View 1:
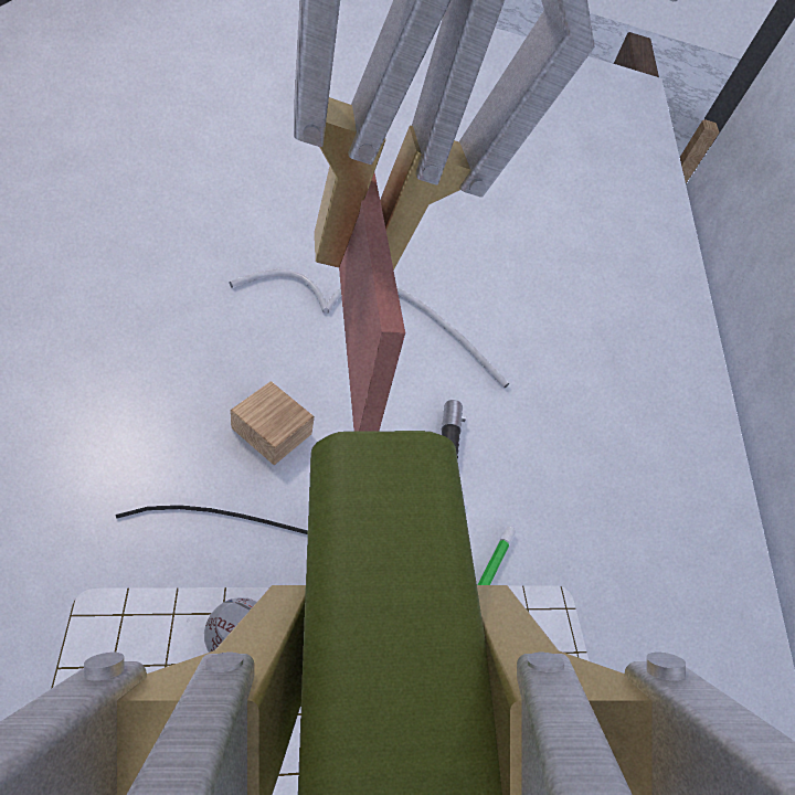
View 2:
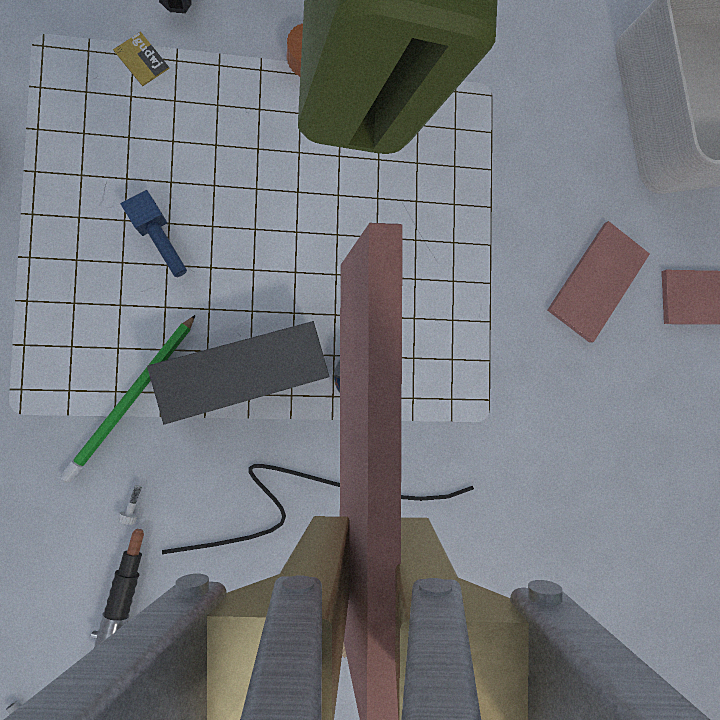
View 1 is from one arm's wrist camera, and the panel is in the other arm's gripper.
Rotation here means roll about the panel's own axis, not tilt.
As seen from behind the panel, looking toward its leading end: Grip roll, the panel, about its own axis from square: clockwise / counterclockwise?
clockwise
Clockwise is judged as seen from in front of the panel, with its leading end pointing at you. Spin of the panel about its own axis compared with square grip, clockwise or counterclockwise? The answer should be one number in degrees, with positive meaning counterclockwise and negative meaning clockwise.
+10
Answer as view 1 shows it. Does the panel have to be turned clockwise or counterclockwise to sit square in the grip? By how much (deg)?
10° clockwise
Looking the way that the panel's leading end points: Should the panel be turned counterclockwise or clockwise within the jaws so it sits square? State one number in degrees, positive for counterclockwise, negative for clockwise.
+10
